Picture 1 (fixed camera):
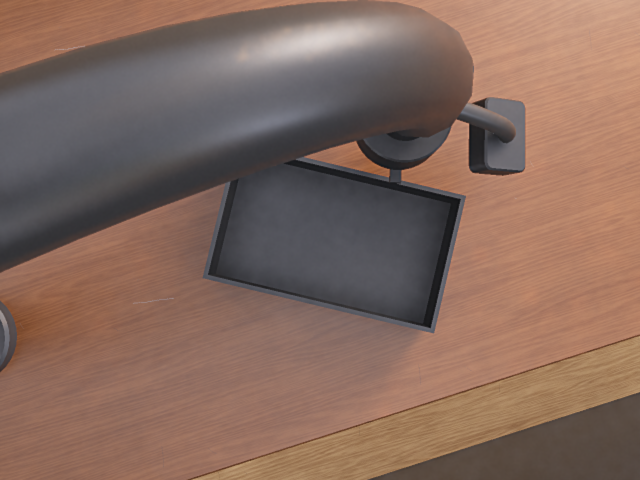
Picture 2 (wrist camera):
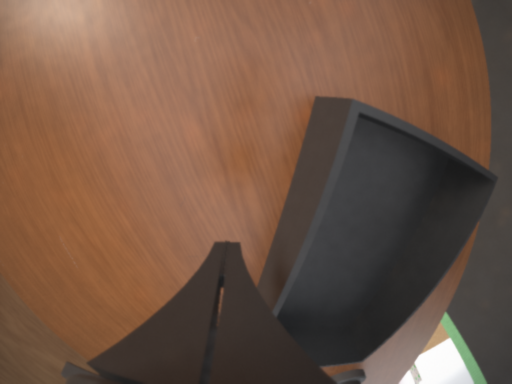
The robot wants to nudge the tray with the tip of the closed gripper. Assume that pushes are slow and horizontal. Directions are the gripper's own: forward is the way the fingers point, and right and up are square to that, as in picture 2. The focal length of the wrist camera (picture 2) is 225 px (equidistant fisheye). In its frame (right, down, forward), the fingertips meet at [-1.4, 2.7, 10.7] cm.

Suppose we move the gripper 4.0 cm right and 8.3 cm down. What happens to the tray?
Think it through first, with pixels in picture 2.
The push goes from [227, 247] to [288, 332].
In picture 2, it goes mostly down.
The center of mass is at [352, 269]. Projected to the push's height, it's at [365, 295].
The push's line passes left of the center of mass.
Pushing down, left of the center of mass, turns it counterclockwise.
Answer: It slides, and turns counterclockwise by about 15° (seen from above).
